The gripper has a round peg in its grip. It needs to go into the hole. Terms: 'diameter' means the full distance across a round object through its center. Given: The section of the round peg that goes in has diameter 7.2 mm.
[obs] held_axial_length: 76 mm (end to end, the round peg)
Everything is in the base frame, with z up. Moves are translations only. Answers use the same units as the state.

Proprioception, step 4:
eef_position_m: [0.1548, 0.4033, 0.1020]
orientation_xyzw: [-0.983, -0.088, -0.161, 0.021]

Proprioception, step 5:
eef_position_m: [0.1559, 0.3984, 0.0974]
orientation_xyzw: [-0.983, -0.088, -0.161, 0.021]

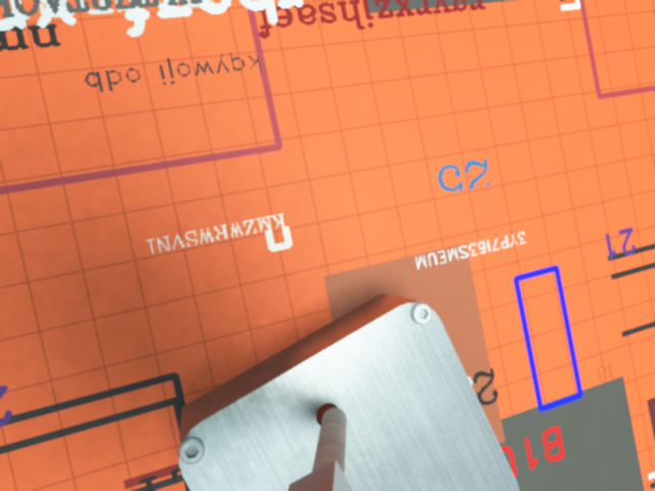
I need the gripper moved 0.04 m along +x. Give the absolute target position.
[0.1959, 0.3984, 0.0974]
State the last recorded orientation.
[-0.983, -0.088, -0.161, 0.021]
